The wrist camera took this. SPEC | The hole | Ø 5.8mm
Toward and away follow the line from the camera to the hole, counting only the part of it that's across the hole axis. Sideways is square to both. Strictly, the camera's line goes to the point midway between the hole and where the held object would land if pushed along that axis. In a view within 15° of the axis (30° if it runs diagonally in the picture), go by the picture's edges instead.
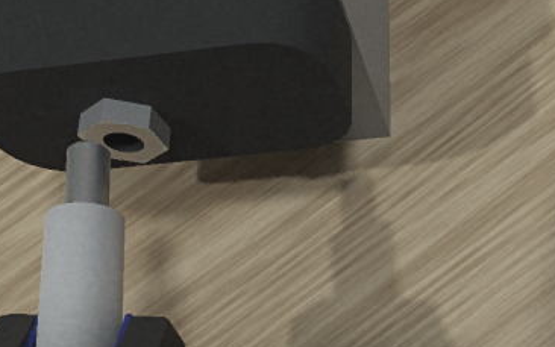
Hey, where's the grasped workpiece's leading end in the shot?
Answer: (89, 147)
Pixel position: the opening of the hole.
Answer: (123, 142)
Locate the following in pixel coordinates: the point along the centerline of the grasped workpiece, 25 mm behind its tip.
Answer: (81, 319)
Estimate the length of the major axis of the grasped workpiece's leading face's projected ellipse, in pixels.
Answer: 30 px
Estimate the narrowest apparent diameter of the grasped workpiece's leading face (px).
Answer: 15 px
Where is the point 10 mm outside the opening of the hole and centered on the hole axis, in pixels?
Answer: (116, 203)
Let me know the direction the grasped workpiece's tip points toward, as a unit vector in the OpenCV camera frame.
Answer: [-0.12, -0.92, 0.37]
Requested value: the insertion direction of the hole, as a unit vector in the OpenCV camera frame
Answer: [-0.03, -0.93, 0.36]
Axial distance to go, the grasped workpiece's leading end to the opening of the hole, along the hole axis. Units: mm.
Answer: 5.1 mm
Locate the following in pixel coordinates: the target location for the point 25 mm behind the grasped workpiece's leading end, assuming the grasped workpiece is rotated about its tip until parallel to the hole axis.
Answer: (64, 321)
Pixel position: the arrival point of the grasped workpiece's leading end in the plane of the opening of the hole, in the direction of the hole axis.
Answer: (94, 115)
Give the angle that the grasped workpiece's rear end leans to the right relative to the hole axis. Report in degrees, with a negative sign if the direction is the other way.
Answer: 4
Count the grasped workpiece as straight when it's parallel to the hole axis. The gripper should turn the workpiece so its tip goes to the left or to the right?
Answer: So the tip goes to the right.
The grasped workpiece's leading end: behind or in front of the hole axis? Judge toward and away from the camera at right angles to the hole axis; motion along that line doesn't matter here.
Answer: in front
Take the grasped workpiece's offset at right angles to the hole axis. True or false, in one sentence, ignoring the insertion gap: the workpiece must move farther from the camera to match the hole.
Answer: True, it must move farther from the camera.
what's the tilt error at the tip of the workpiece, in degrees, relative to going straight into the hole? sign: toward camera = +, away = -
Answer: -3°
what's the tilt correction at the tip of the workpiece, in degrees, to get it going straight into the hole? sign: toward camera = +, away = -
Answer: +3°
